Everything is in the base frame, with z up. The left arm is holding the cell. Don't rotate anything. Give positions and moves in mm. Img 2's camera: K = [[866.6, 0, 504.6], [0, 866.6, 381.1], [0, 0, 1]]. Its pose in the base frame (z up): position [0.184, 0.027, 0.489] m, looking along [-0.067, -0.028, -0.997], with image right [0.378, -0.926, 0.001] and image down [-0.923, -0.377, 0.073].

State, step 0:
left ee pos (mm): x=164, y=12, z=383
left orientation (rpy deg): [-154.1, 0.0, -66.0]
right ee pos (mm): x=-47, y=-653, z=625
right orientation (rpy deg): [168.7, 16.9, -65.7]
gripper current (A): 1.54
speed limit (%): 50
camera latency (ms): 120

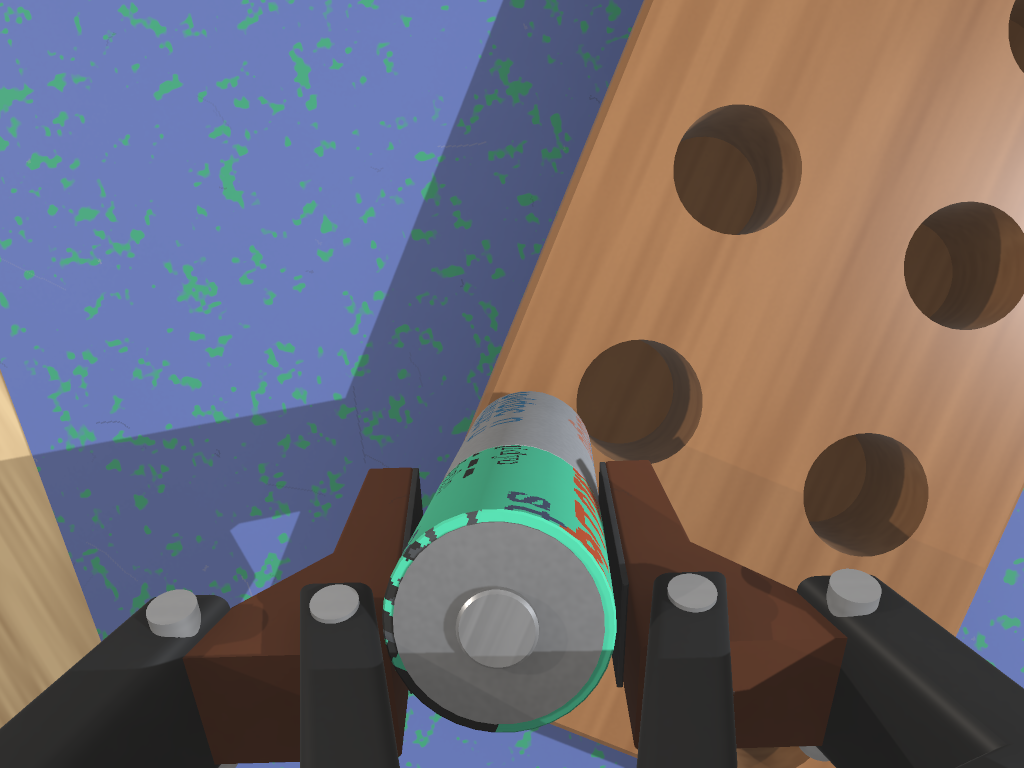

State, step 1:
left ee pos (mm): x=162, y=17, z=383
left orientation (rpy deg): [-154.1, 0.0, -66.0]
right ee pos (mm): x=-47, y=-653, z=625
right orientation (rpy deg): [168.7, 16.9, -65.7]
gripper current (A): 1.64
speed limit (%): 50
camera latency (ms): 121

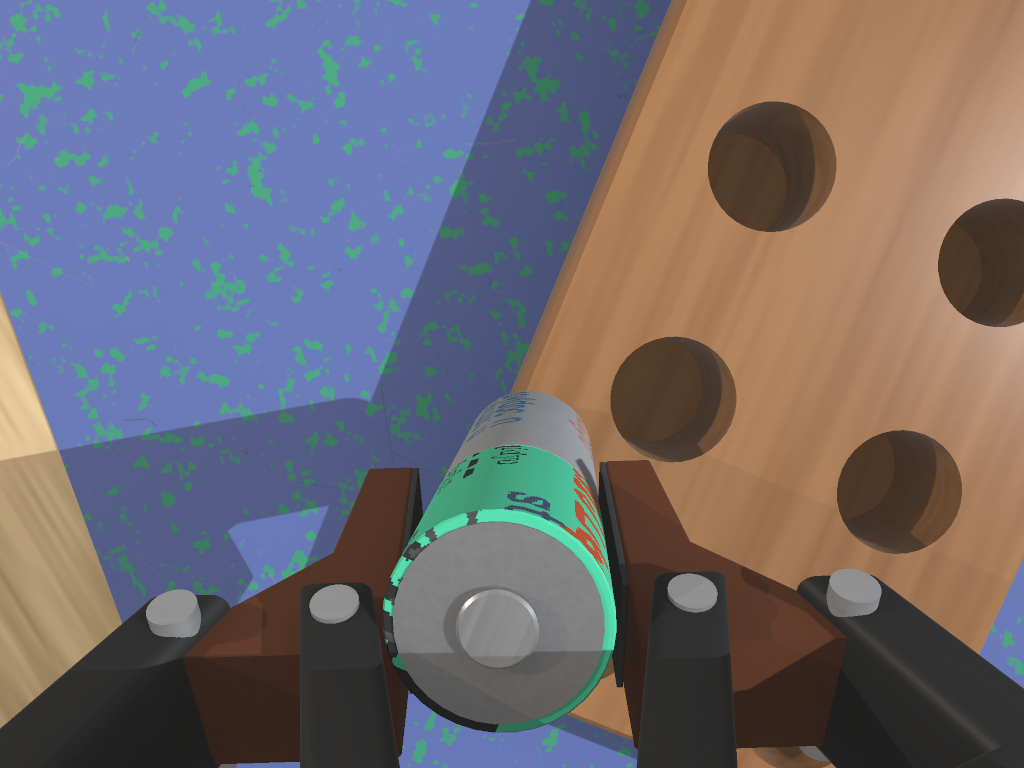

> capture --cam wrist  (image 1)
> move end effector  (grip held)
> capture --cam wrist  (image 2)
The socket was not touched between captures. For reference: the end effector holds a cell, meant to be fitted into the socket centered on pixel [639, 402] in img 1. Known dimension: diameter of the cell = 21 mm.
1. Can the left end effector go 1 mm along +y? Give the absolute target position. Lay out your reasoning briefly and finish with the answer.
Now at x=162, y=17, z=383
Move by x=0, y=1, z=0
x: 162 + 0 = 162
y: 17 + 1 = 18
z: 383 + 0 = 383
Answer: x=162, y=18, z=383
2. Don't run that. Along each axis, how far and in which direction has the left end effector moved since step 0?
x=-2, y=5, z=0
